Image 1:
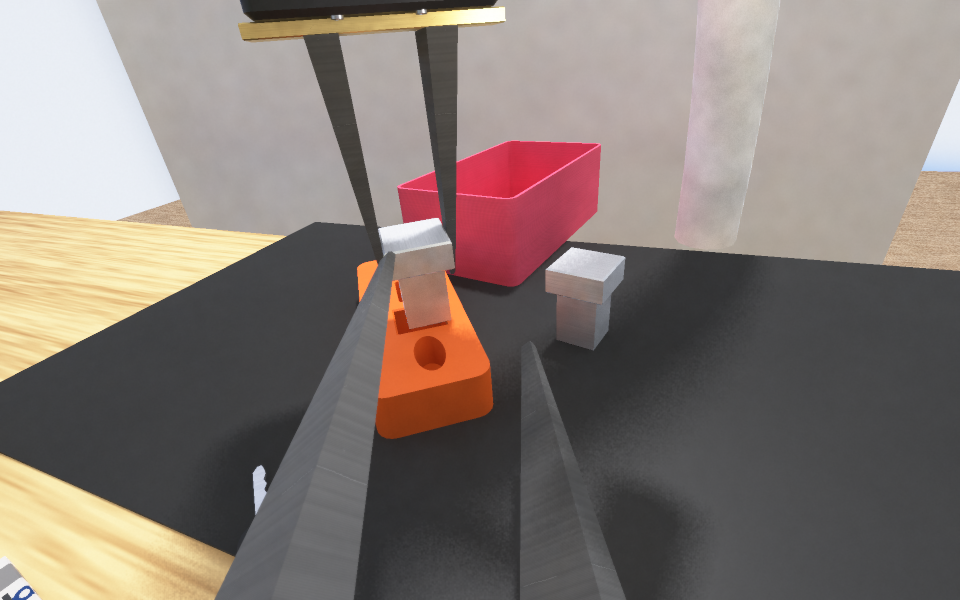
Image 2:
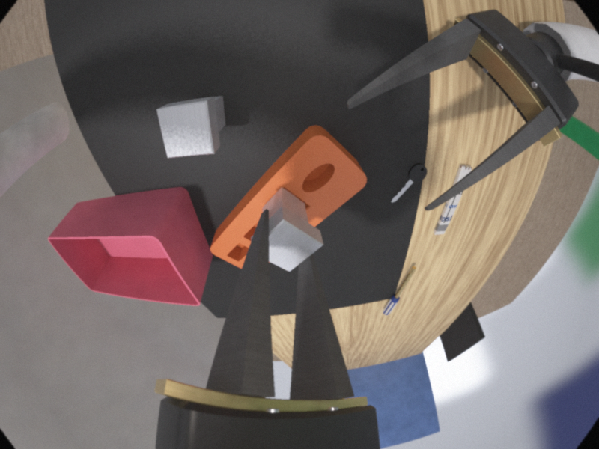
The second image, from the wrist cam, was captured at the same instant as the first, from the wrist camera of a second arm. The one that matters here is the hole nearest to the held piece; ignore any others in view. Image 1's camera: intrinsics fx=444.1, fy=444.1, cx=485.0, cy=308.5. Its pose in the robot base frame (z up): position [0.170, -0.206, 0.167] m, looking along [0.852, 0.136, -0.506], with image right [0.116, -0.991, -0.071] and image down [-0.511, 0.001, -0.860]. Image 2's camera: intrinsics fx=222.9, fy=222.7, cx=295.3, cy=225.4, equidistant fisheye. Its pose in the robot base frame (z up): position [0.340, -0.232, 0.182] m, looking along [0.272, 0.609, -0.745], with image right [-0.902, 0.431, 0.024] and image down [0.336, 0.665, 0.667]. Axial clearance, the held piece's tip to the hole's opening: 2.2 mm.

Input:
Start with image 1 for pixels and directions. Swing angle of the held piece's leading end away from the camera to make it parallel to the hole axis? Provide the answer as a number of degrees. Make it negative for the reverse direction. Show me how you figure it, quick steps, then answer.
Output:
If it were straight, the held piece would be seen about 60° from end-on
It's seen about 56° from end-on
Its back end leans 60 - 56 = 4° toward the camera, so its leading end points away from the camera
So: -4
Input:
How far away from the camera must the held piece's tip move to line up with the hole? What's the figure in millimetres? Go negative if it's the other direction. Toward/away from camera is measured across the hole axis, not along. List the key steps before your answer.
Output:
Image 1: leading end at [427, 314], hole at [419, 316]
Image 2: leading end at [283, 204], hole at [286, 207]
Let g be the gap along the axis, d the offset away from image 1's camera, and s the offset to the right in image 1
s ≈ 5.2 mm
In image 1 it looks 0.9 mm out along the axis: 0.86 g + 0.5 d - 0.01 s = 0.9
In image 2 it looks -2.3 mm across the axis (right is positive): -0.69 d - 0.72 s = -2.3
Solving: g = 2.3 mm, d = -2.1 mm
So: 2.1
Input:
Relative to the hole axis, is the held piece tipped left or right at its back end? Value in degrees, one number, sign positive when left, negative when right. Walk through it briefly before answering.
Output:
Leading end at [427, 314]
50 mm back along its center line: [413, 239]
If it were straight, that would be at [414, 236]
The difference has a component of 1.4 px left
At about 1.83 px/mm, that's 1.4 / 1.83 = 0.8 mm
Its back end leans asin(0.8 / 50) = 1° that way, so its leading end points right
So: 1
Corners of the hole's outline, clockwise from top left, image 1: [393, 310], [437, 301], [446, 323], [398, 333]
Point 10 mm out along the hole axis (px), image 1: [416, 302]
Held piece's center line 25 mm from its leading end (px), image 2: [284, 223]
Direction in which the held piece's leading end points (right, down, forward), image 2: [-0.08, -0.64, 0.77]
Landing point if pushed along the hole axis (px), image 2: [283, 203]
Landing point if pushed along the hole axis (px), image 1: [427, 317]
